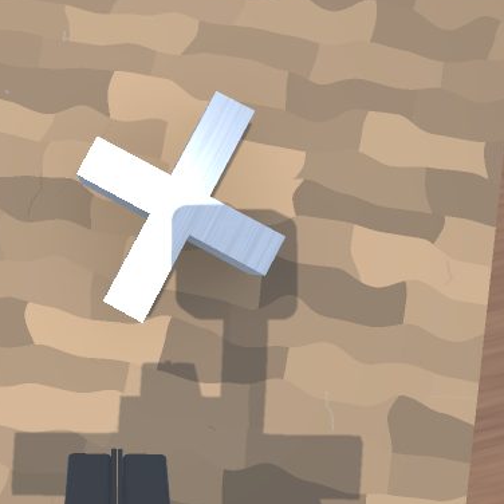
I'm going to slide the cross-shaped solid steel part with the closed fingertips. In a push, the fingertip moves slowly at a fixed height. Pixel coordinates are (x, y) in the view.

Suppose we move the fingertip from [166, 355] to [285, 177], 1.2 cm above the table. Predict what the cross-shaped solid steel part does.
It slides, and turns counterclockwise by about 45° (seen from above).
